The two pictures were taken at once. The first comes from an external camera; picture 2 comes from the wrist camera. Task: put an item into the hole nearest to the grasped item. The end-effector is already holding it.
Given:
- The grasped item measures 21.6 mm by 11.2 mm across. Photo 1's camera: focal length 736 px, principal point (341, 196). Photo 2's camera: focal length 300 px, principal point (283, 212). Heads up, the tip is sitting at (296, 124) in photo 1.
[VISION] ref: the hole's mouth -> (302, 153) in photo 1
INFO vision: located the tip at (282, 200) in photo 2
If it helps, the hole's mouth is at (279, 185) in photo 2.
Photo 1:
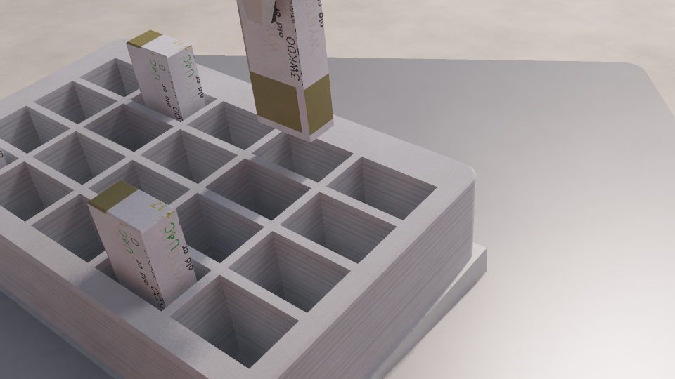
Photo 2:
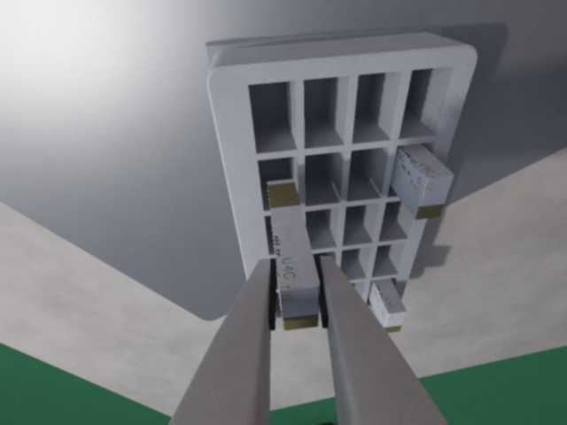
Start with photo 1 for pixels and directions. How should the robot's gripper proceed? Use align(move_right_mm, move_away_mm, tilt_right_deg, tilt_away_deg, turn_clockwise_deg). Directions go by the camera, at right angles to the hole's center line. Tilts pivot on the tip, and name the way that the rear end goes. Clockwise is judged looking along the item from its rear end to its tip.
align(0.6, -0.7, 0, 0, 0)
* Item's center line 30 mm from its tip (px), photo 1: (283, 36)
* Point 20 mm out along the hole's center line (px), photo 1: (294, 99)
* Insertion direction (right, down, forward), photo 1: [0.08, 0.77, 0.63]
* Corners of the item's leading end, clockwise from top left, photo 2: (268, 181), (292, 179), (294, 217), (272, 219)
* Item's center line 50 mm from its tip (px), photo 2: (298, 296)
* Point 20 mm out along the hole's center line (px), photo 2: (284, 212)
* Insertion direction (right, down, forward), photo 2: [-0.11, -0.62, 0.78]
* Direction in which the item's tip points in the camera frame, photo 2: [-0.10, -0.62, 0.78]
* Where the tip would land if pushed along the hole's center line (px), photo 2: (279, 187)
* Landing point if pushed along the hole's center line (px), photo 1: (300, 152)
